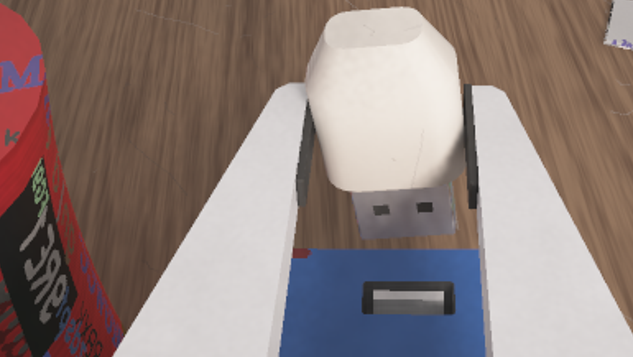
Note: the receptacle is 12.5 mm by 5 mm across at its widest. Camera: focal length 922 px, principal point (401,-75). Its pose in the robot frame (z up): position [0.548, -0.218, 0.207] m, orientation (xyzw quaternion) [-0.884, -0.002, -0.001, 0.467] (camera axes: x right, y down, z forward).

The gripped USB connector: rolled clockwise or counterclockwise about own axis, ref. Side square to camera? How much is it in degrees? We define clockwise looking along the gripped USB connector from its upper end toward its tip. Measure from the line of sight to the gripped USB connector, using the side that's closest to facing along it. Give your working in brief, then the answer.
Across its tip, its midline runs from (361,226) to (455,220)
Square to the camera, that would run from (362,232) to (455,213)
So it's rolled about 9° clockwise
=> 9 degrees clockwise
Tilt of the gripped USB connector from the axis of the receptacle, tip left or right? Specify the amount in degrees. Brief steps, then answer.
Tip at (408,223)
30 mm back along its center line: (376,47)
If it were straight, that would be at (410,44)
The difference has a component of 33.9 px left
At about 9.23 px/mm, that's 33.9 / 9.23 = 3.7 mm
Its upper end leans asin(3.7 / 30) = 7° that way, so its tip points right
=> 7 degrees right
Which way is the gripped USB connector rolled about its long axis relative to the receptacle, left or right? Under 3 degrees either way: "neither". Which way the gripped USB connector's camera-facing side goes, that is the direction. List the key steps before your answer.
Across its tip, its midline runs from (361,226) to (455,220)
Matched to the receptacle, that would run from (361,226) to (455,219)
So it's rolled about 1° left
=> neither
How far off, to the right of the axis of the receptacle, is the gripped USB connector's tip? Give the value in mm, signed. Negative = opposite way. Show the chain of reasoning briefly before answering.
Tip at (408,223), receptacle at (408,297)
Gap along the axis ≈ 13.8 mm
Pushed straight in, it lands at (407,288)
Its miss has a component of 0.9 px left
Scale that way ≈ 7.44 px/mm
Offset = 0.9 / 7.44 = 0.1 mm
=> -0.1
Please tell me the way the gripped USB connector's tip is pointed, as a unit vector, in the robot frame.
[0.12, 0.01, -0.99]
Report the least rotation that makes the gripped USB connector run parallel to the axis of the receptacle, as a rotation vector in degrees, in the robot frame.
[0, 7, 0]
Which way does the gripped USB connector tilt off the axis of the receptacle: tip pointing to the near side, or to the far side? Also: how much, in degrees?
1 degree to the far side
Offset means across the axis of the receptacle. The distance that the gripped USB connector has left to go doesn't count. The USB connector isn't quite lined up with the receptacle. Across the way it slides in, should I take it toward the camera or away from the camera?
toward
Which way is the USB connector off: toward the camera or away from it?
Away from the camera, 1.3 mm.
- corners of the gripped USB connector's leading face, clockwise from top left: (362,211), (455,205), (456,235), (360,241)
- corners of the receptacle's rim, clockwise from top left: (362,281), (454,281), (456,314), (361,314)
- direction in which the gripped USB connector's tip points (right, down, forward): [0.12, 0.82, 0.57]
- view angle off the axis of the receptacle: 34 degrees
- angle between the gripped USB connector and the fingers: 87 degrees
